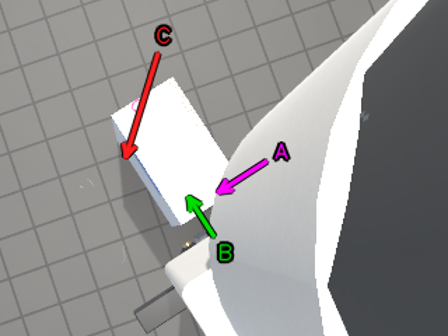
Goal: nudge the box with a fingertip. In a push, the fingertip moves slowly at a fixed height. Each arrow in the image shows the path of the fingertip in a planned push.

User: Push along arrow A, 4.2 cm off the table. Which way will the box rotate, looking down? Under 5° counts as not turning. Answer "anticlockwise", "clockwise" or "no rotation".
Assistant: clockwise
